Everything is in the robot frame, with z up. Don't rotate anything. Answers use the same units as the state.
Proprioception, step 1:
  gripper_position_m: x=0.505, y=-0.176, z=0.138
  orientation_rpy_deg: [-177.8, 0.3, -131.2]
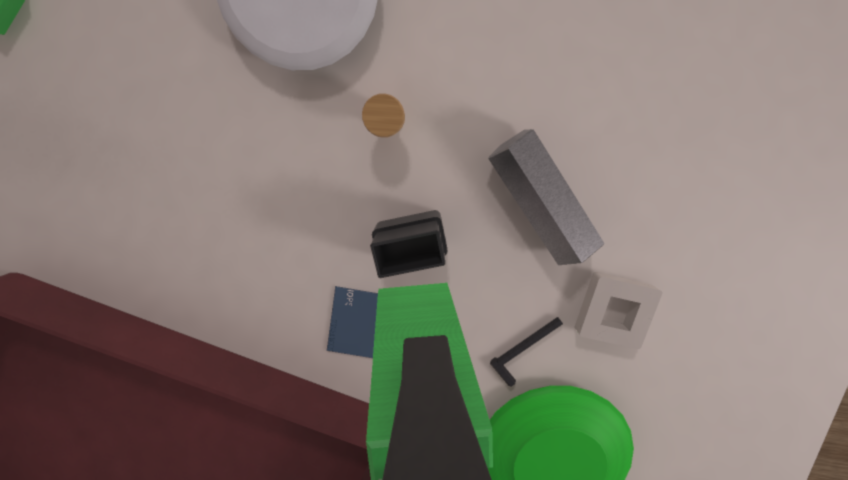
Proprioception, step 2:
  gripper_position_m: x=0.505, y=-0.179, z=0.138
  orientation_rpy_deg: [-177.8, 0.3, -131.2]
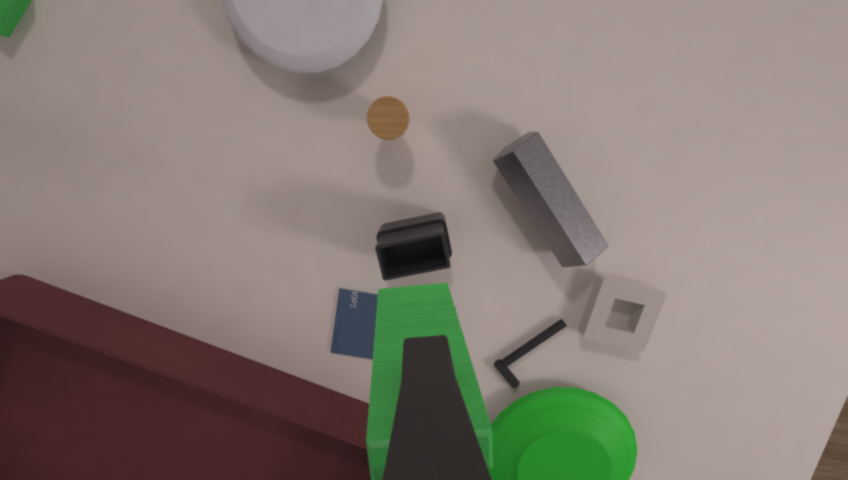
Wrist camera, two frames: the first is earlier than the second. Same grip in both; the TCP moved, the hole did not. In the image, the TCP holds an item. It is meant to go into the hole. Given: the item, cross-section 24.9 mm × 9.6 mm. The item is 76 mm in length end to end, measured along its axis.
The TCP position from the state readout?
x=0.505, y=-0.179, z=0.138

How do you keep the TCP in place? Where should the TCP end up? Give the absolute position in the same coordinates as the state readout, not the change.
x=0.505, y=-0.179, z=0.138

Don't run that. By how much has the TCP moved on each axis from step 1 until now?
x=0.000, y=-0.003, z=0.000

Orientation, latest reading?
[-177.8, 0.3, -131.2]
